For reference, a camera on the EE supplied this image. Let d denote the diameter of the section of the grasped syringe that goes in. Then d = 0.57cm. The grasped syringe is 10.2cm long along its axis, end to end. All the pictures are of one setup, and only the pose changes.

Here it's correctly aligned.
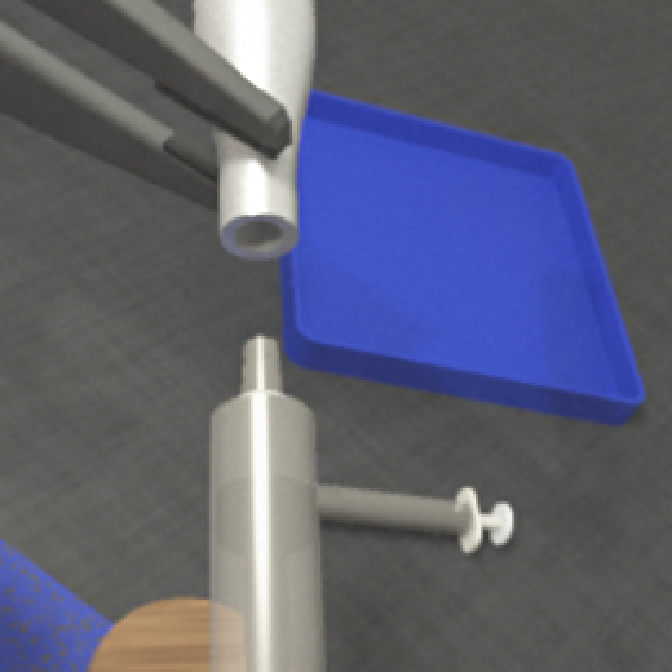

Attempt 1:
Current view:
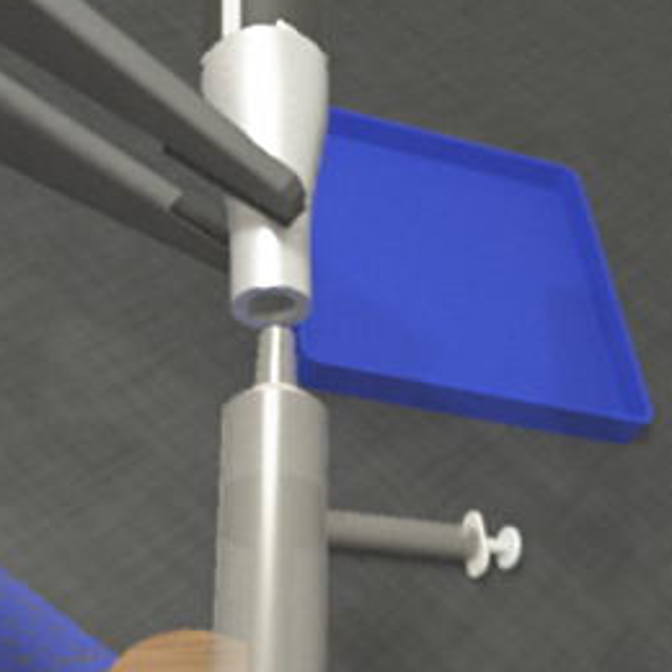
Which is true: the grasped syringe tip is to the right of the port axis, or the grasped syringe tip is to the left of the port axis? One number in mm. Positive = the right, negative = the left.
0.7

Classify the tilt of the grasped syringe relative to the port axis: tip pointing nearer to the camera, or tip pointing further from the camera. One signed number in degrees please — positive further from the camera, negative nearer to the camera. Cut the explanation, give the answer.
-3

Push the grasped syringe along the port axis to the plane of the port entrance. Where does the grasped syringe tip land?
(276,295)

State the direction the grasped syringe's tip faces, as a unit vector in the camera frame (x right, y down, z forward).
[0.00, -0.91, 0.42]

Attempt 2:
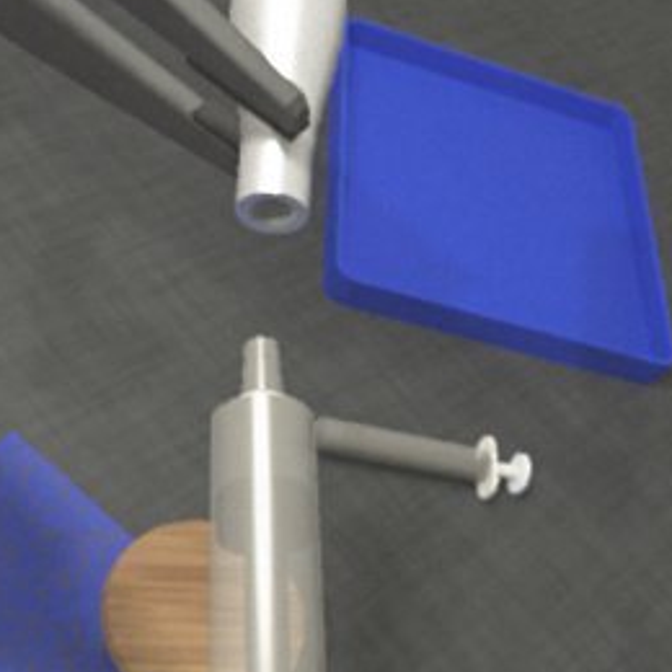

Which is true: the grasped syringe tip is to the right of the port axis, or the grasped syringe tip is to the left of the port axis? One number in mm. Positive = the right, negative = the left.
0.1

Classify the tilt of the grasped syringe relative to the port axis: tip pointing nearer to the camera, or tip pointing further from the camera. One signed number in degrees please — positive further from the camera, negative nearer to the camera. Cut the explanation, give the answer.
4

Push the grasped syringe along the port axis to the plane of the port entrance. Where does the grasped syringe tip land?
(275,175)

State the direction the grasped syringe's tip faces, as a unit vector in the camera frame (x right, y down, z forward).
[-0.04, -0.88, 0.48]

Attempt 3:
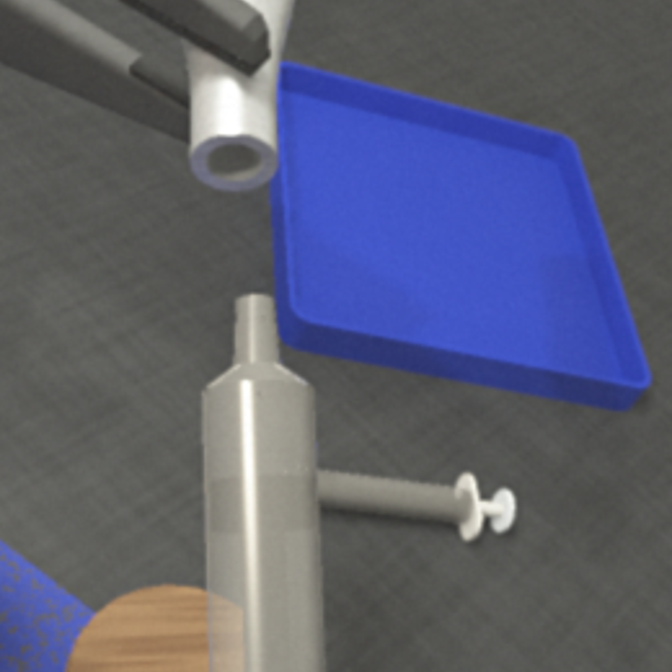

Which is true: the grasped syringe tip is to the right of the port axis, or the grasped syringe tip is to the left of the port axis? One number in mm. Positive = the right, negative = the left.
2.4

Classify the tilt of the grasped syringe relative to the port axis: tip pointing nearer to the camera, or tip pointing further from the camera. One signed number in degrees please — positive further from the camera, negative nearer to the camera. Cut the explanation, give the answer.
-19

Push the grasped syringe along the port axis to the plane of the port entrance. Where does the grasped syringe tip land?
(252,180)

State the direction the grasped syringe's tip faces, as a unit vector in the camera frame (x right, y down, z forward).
[-0.04, -0.99, 0.16]

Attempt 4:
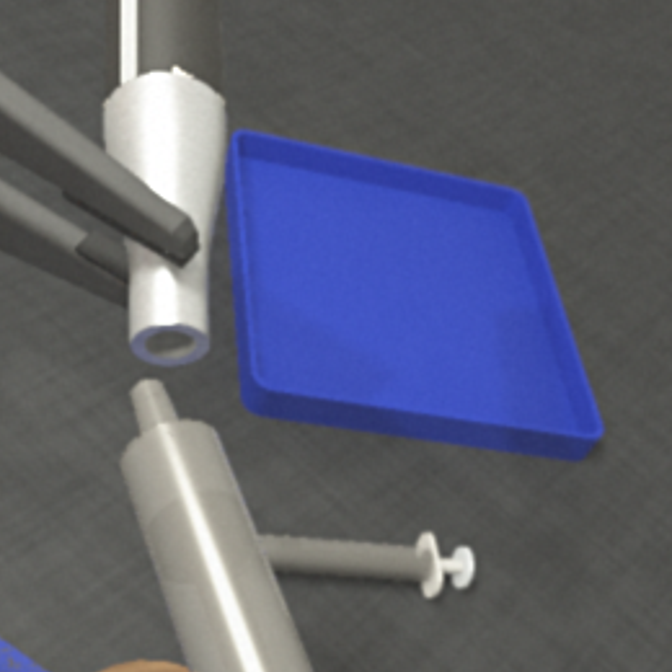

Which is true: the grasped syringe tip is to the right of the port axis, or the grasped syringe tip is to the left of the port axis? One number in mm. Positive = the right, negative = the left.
-3.5

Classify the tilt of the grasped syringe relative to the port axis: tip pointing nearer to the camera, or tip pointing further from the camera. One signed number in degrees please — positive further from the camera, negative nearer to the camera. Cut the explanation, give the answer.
9

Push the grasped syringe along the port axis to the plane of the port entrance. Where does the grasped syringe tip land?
(146,343)

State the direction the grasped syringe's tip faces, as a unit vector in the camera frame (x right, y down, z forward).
[-0.36, -0.75, 0.55]

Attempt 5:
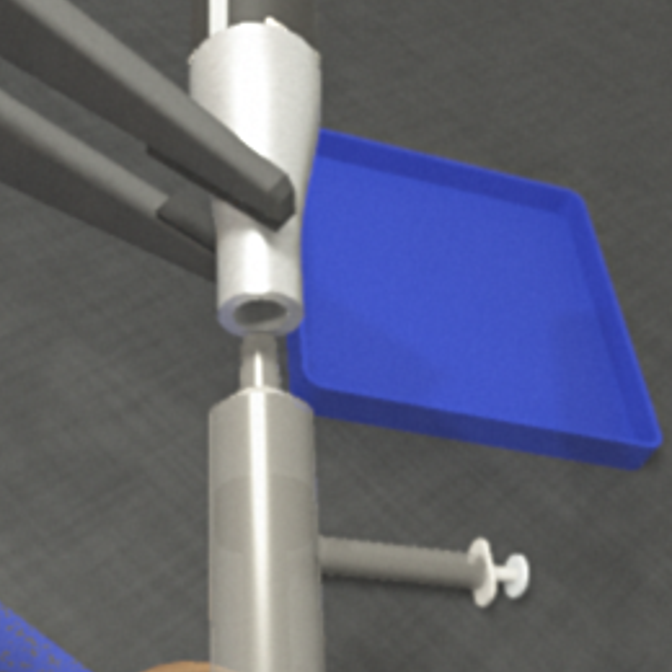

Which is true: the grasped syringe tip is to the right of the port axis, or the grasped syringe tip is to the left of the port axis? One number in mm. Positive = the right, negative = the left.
-0.3

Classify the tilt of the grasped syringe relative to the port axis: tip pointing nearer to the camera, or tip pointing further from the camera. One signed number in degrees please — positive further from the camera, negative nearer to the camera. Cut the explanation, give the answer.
-3

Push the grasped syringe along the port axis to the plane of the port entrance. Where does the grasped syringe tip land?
(259,340)

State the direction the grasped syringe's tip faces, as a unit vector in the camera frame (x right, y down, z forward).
[-0.05, -0.89, 0.45]

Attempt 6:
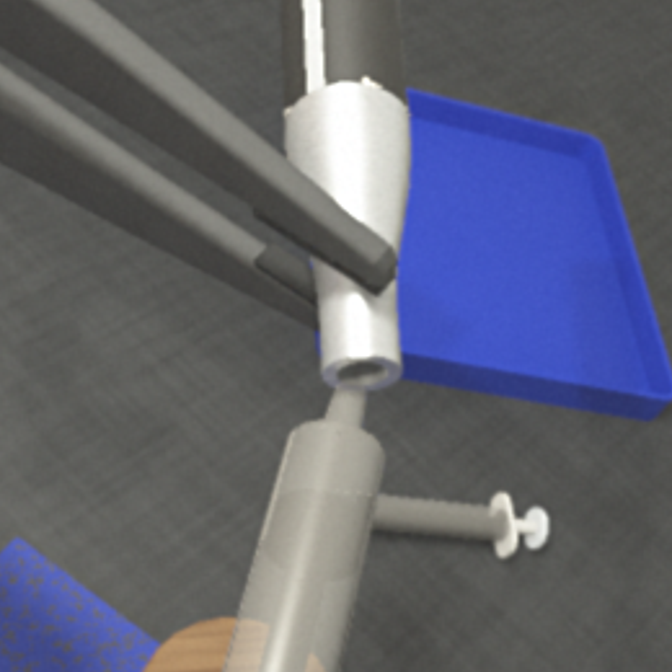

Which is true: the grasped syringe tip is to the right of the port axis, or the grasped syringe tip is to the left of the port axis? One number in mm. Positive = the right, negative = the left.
-1.6

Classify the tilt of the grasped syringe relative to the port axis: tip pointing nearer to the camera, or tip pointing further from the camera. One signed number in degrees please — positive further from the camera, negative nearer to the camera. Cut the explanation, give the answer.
16

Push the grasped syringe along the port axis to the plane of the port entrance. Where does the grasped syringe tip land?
(351,384)

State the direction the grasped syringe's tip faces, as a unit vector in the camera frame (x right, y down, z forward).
[0.20, -0.75, 0.63]

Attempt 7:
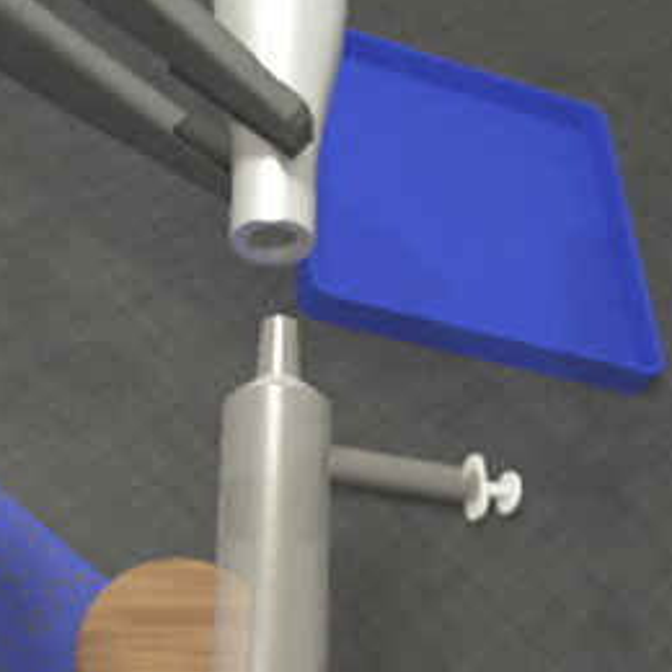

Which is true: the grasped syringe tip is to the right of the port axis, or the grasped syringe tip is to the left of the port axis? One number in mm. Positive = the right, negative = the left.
1.3

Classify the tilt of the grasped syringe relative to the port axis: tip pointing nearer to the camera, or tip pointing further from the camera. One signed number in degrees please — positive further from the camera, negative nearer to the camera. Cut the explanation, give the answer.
-4

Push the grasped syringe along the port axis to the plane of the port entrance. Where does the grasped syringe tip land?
(281,255)

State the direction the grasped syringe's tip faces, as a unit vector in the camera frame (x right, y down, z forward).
[0.01, -0.94, 0.35]
